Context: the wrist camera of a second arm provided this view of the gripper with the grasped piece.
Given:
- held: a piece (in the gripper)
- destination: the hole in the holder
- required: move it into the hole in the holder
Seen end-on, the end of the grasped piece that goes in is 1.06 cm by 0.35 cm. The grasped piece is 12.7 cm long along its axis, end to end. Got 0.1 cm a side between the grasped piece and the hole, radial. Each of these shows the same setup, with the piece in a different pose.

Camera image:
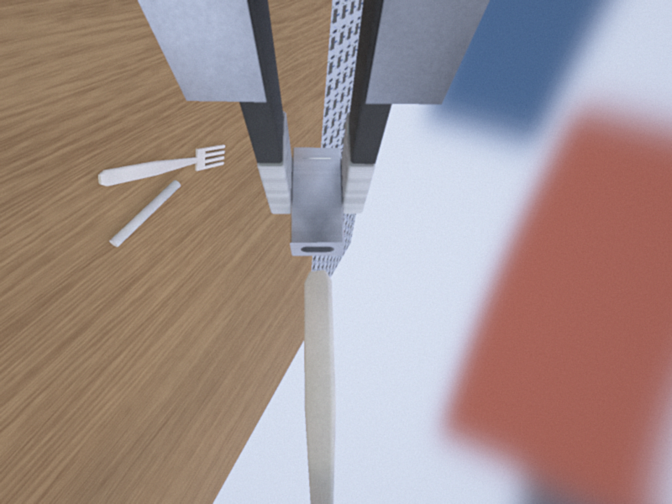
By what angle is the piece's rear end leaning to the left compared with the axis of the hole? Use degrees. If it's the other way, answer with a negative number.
-1

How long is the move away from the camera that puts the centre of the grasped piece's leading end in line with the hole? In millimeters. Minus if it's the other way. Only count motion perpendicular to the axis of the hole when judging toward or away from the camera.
0
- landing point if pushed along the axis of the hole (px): (317, 249)

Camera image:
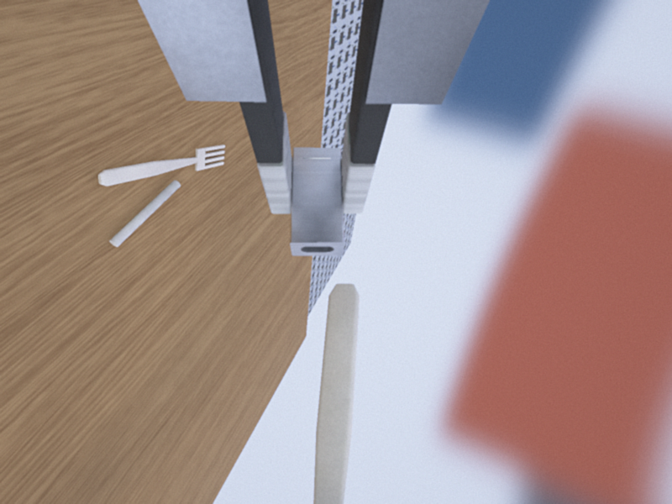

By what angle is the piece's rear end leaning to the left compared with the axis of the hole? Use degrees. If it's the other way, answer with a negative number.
6

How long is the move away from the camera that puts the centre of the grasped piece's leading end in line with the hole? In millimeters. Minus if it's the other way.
6
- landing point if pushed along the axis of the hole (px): (343, 242)

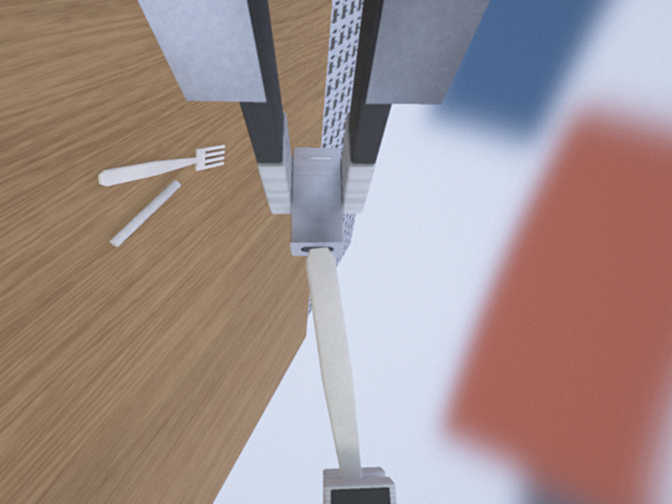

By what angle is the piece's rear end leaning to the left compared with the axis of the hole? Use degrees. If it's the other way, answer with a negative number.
-8

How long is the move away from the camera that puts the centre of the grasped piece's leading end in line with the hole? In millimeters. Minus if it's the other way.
4
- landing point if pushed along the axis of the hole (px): (318, 244)

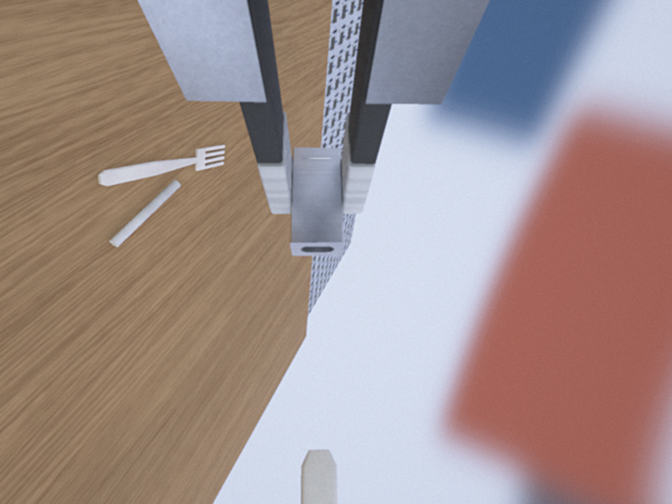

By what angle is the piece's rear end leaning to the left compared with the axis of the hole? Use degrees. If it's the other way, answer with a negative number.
0

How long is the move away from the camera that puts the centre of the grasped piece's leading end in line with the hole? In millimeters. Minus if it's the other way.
0
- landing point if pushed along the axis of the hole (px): (317, 249)

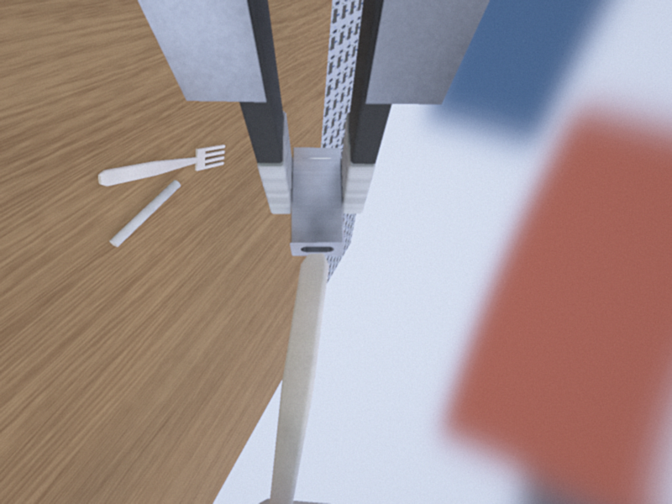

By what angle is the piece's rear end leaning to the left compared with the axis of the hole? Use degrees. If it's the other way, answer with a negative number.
8

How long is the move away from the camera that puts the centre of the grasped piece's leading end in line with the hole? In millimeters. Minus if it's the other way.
3
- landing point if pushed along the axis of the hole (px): (316, 246)

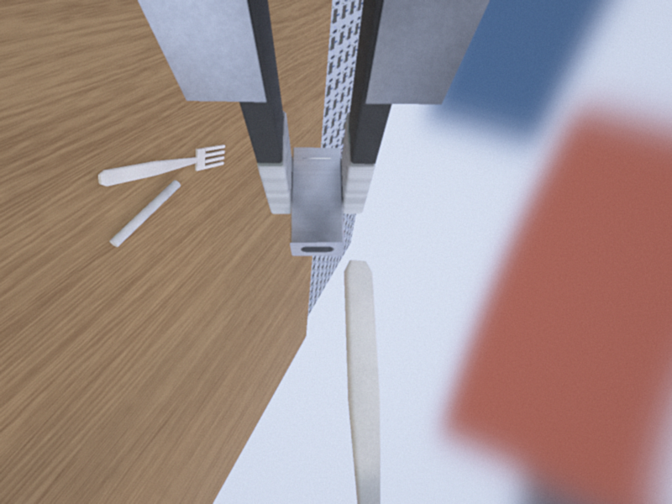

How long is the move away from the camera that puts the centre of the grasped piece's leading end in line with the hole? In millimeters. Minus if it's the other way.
5
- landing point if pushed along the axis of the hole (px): (356, 242)

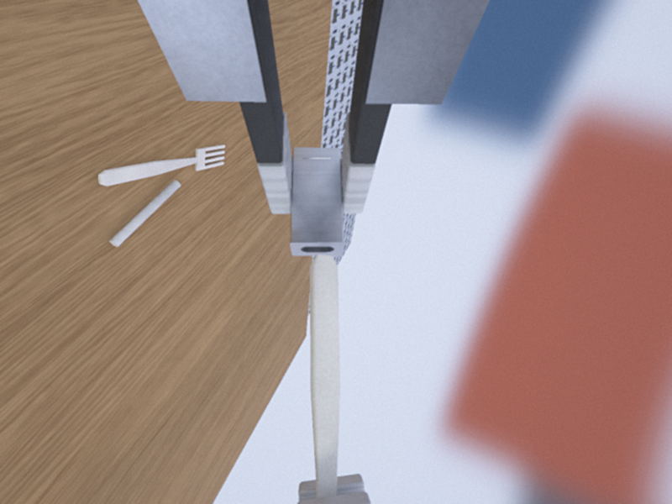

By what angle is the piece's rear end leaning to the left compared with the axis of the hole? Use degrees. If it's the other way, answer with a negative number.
0

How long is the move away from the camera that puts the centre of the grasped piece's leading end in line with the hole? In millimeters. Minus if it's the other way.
2
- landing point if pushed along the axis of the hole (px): (323, 247)

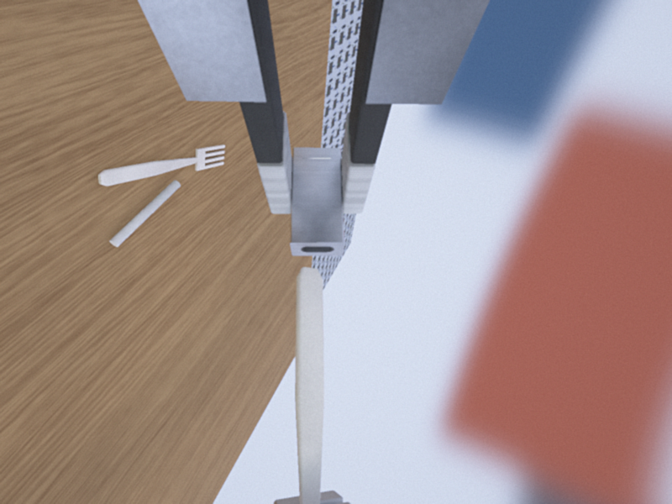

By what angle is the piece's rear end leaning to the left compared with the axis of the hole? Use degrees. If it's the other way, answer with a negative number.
0

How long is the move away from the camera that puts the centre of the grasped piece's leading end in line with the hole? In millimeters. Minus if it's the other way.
-4
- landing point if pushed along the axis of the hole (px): (309, 253)
